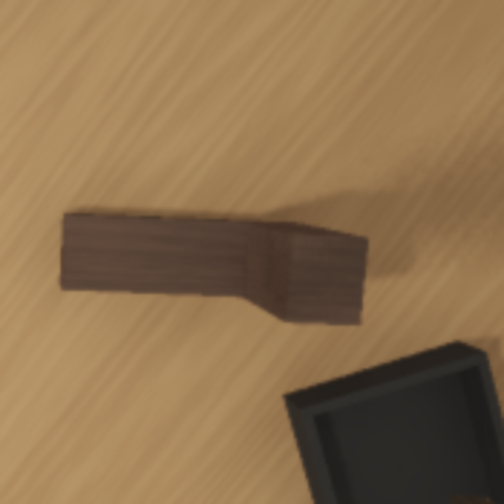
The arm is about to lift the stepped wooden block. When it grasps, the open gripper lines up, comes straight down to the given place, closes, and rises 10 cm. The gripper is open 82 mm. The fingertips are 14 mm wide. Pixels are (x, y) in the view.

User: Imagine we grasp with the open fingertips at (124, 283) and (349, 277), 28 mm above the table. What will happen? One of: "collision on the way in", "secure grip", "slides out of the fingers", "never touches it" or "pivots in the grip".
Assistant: secure grip
